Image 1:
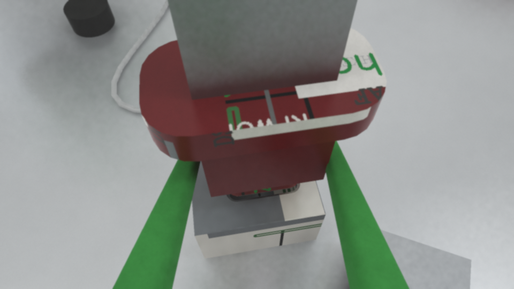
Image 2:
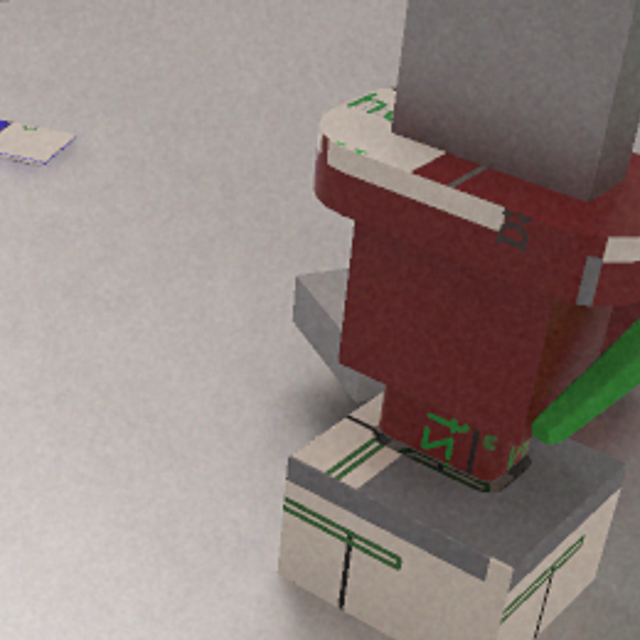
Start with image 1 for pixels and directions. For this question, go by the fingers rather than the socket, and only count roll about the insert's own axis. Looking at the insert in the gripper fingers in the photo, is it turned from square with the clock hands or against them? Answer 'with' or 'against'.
against

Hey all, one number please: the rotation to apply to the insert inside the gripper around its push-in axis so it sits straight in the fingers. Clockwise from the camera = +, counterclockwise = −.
10°

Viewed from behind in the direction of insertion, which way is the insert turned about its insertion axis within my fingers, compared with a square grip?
Anticlockwise
